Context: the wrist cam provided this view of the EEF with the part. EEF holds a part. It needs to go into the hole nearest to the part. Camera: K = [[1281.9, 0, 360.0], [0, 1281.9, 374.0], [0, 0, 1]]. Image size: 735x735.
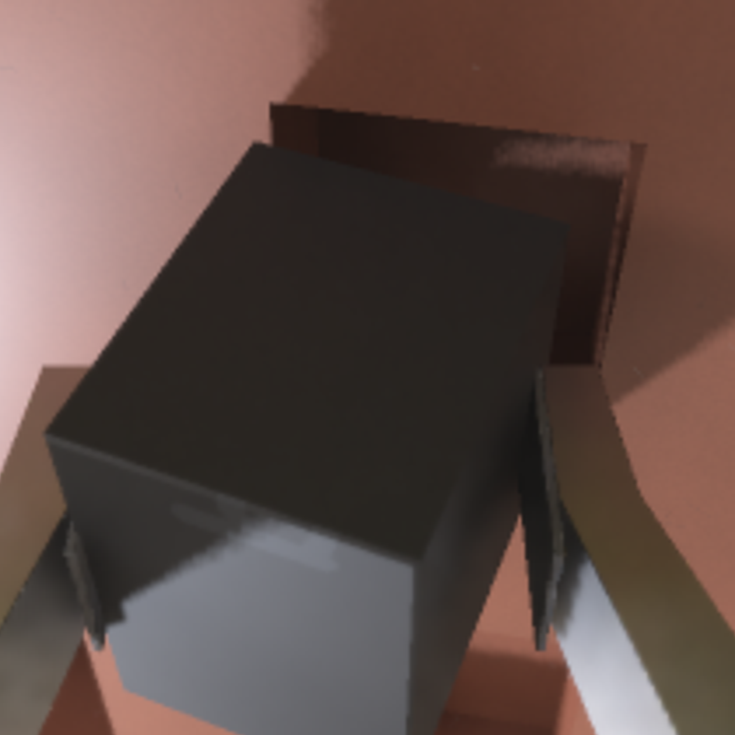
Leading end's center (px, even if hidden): [404, 332]
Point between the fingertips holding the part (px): [322, 420]
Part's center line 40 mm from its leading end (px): [254, 617]
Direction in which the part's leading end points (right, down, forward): [0.38, -0.70, 0.60]
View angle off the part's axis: 50 deg
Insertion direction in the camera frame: [0.18, -0.73, 0.65]
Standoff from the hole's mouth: 4.0 mm
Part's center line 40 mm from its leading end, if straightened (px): [337, 635]
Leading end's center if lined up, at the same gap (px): [438, 323]
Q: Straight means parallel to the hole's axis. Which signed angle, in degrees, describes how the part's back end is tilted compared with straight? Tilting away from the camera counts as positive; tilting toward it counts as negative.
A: +2°
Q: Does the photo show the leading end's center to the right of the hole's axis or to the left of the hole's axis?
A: Left
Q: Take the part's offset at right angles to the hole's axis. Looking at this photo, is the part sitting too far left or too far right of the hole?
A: It's sitting too far left.
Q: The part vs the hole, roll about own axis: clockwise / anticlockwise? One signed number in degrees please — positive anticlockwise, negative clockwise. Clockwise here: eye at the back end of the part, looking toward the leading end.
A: 0
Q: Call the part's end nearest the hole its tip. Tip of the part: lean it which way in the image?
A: Left
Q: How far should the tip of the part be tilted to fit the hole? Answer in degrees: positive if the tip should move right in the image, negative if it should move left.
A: -12°
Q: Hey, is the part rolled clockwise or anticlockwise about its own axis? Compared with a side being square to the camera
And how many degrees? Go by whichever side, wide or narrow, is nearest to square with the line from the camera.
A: Anticlockwise, 17 deg
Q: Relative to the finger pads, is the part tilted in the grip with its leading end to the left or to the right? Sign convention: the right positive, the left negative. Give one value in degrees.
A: 22
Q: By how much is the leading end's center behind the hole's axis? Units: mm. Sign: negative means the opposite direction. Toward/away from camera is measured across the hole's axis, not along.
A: 2.5
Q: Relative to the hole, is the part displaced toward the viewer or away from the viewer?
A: Away from the viewer
